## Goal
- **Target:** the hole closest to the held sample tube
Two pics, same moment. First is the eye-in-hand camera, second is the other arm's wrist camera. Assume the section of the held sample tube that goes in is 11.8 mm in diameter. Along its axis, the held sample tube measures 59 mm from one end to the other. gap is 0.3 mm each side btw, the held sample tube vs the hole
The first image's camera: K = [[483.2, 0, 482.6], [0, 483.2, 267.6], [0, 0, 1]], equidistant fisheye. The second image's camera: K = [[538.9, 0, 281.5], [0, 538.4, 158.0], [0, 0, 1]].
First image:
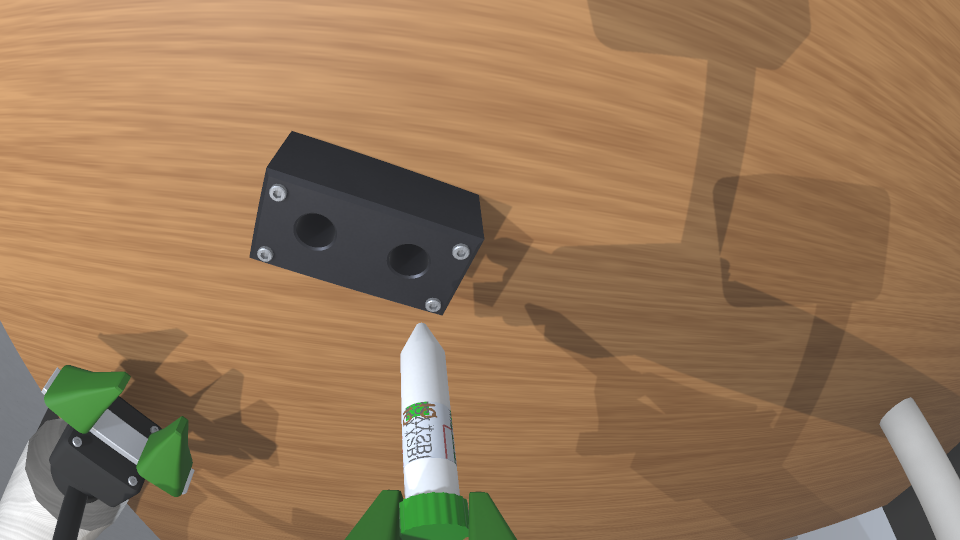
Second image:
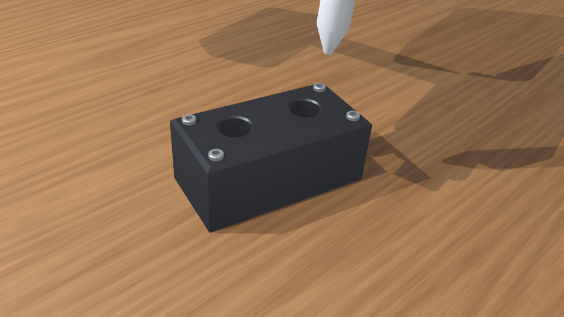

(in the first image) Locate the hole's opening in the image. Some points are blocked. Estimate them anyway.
(408, 261)
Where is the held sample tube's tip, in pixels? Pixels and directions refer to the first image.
(421, 326)
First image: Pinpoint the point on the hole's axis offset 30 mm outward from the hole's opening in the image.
(403, 331)
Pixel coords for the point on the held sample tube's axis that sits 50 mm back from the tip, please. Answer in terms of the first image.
(432, 495)
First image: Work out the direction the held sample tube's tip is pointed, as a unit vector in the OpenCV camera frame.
[-0.13, -0.64, 0.75]
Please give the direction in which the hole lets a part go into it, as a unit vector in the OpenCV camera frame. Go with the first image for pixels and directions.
[-0.07, -0.62, 0.78]
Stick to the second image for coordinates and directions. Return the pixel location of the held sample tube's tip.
(327, 52)
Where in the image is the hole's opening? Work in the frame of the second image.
(304, 107)
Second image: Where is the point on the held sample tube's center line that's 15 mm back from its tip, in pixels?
(335, 13)
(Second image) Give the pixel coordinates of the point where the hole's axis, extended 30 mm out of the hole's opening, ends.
(312, 36)
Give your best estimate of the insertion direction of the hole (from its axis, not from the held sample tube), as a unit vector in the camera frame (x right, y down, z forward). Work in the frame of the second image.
[-0.06, 0.79, 0.61]
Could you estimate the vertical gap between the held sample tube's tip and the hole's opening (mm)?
23.5 mm
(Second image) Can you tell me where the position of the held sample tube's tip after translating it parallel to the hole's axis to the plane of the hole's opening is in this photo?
(320, 107)
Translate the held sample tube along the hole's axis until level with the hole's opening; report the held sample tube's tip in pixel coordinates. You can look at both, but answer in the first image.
(423, 273)
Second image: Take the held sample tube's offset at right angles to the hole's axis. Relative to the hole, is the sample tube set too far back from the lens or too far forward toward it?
Too far back from the lens, 1.3 mm.
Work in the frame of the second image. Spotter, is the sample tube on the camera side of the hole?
No
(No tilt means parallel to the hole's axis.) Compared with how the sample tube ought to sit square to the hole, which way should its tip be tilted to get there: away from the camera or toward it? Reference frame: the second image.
Away from the camera
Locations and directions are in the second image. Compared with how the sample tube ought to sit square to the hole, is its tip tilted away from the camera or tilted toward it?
Toward it
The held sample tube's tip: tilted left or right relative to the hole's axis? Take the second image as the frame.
Left
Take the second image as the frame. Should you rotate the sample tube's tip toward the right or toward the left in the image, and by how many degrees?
Toward the right, 3.5°
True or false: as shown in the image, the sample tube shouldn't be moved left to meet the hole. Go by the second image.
False
